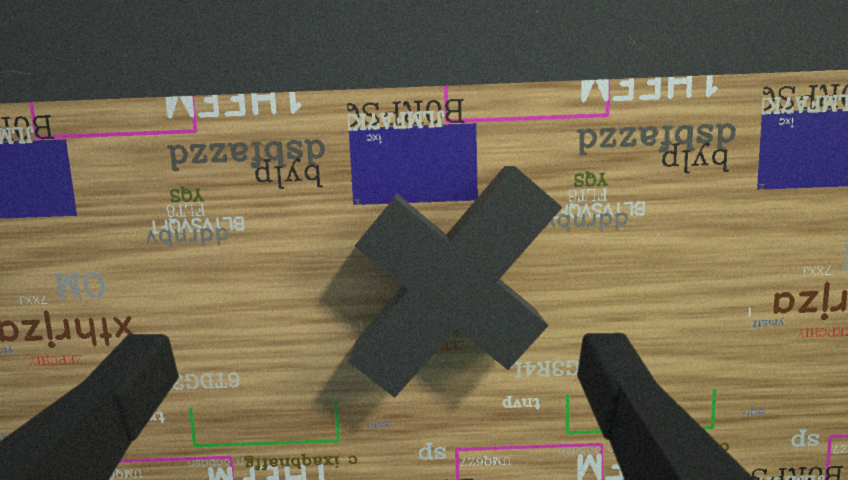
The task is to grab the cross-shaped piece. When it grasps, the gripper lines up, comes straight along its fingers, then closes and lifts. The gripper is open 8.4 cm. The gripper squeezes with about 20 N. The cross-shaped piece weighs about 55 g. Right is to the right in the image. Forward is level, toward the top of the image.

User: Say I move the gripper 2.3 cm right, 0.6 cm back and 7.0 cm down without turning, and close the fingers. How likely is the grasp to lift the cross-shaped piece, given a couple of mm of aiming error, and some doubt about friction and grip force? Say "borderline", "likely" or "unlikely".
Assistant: likely

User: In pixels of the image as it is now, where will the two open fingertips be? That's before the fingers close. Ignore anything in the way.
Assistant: (340, 294) and (580, 294)

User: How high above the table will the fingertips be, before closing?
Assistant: 1.8 cm
